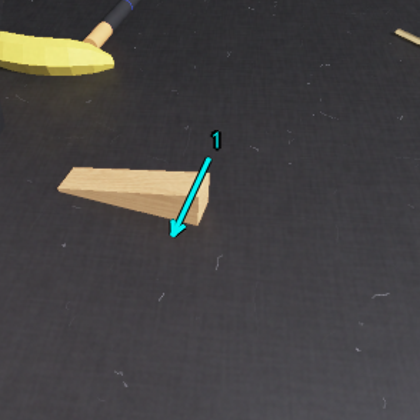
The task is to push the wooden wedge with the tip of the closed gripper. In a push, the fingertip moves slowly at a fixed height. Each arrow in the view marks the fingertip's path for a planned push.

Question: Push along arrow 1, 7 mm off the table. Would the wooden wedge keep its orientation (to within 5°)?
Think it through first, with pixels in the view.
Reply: The push goes from (208, 159) to (173, 234).
In the view, it goes mostly down.
The center of mass is at (149, 191).
The push's line passes right of the center of mass.
Pushing down, right of the center of mass, turns it clockwise.
Answer: No
